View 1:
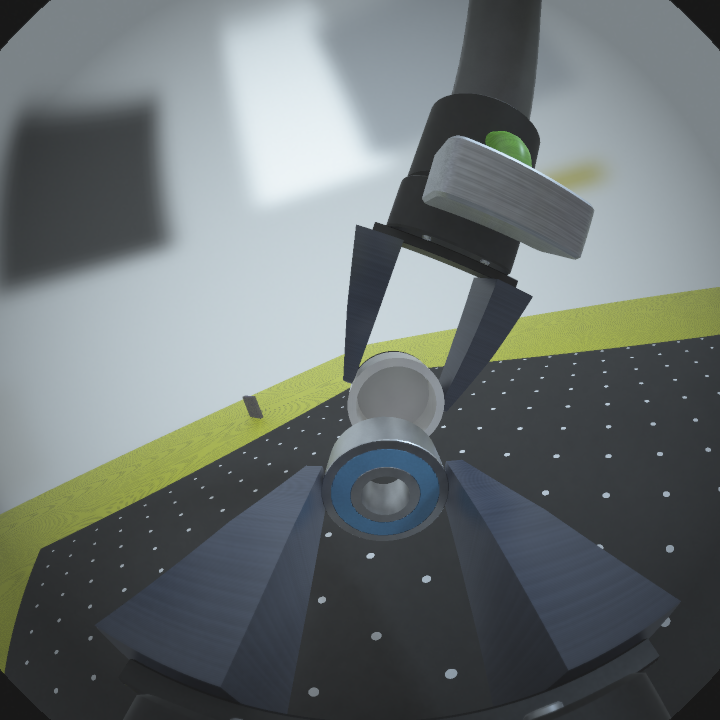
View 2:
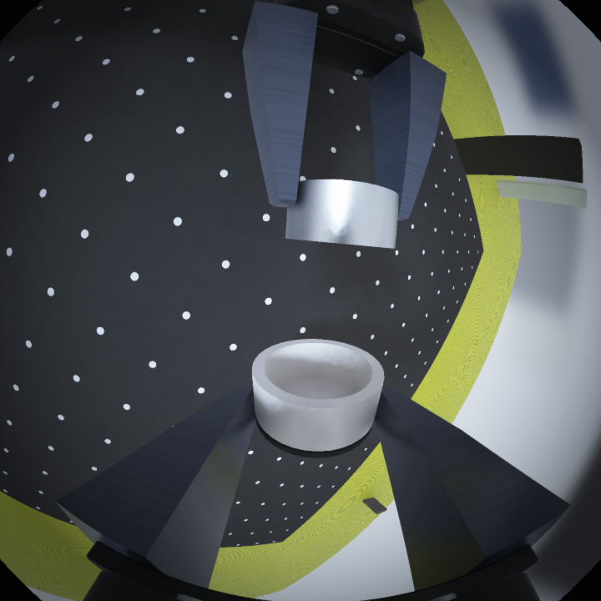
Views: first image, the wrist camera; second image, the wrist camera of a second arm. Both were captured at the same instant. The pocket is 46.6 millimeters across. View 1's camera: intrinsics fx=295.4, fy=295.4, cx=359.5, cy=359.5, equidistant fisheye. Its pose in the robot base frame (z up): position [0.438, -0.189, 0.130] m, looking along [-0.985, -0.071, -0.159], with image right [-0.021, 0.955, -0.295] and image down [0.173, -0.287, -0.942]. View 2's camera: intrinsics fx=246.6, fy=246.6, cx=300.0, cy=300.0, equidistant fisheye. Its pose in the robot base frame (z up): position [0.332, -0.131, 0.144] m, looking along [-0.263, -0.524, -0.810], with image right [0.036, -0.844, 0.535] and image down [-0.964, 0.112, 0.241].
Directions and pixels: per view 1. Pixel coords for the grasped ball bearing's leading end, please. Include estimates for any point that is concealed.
x=383, y=467
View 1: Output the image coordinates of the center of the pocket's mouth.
x=396, y=406
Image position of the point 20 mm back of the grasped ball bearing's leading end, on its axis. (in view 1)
x=385, y=494
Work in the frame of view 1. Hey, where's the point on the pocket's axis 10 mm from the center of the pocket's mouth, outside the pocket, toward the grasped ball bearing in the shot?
x=398, y=412
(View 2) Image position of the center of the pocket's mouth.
x=318, y=365
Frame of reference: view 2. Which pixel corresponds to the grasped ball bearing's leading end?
x=340, y=241
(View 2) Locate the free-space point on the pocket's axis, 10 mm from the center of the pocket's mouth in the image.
x=320, y=344
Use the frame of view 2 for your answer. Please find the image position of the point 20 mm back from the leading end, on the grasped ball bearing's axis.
x=343, y=194
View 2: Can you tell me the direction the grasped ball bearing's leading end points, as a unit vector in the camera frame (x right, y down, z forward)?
[-0.06, 0.96, 0.27]
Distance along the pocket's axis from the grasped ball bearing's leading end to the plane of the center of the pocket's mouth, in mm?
51 mm
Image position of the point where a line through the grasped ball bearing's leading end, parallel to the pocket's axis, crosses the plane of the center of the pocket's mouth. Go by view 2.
x=331, y=353
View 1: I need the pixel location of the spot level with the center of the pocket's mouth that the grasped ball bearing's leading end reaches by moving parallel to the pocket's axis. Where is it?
x=379, y=422
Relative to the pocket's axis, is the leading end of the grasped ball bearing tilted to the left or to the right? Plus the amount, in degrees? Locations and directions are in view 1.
Right, 1.1°
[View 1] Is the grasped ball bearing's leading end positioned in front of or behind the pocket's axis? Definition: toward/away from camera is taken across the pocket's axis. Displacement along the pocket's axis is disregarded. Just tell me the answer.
Behind
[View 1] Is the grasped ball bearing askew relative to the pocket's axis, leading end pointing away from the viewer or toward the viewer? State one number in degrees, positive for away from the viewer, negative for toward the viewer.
0.9
